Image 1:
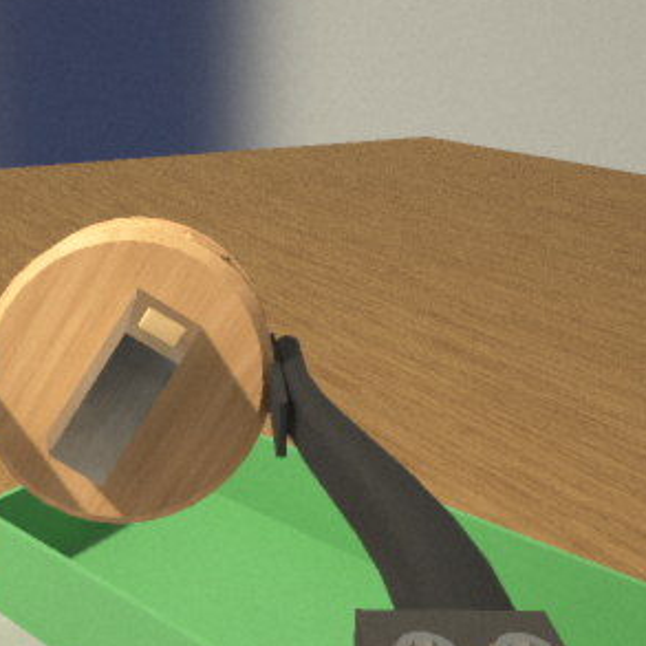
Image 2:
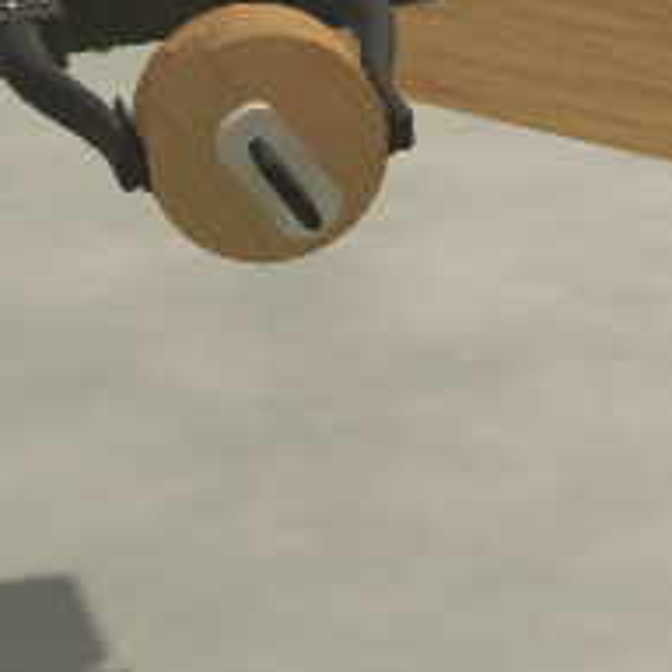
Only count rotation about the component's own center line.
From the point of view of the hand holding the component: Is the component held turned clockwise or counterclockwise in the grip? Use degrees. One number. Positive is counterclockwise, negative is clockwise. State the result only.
-31.8

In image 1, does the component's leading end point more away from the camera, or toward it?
away

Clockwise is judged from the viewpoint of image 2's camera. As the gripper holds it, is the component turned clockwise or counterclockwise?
counterclockwise

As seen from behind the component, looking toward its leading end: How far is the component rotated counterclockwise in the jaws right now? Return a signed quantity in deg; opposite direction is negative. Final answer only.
-31.8
